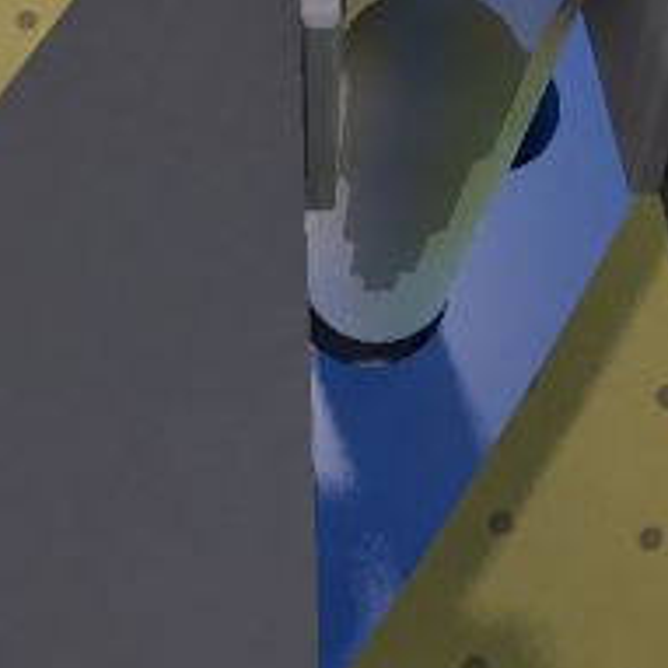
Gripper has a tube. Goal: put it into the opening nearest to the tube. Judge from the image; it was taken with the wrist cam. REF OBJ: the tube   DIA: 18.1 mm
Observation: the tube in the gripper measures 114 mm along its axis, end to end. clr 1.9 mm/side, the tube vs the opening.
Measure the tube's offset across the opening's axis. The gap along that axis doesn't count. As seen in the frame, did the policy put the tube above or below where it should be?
Below
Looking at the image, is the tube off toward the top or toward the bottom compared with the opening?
It's off toward the bottom of the image.
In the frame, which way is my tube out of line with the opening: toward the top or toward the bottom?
bottom
